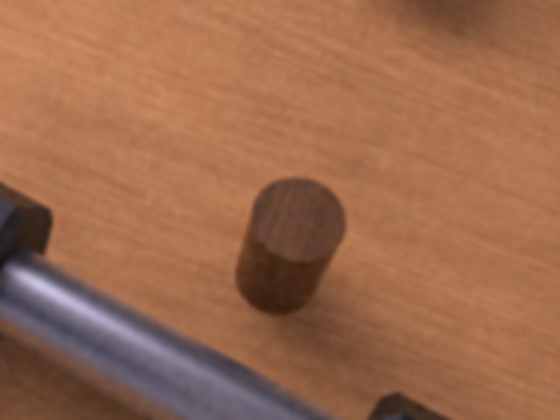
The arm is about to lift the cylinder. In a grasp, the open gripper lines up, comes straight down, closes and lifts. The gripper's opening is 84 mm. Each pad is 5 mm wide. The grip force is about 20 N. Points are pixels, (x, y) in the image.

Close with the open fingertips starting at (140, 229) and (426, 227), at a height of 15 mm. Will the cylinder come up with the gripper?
Yes.
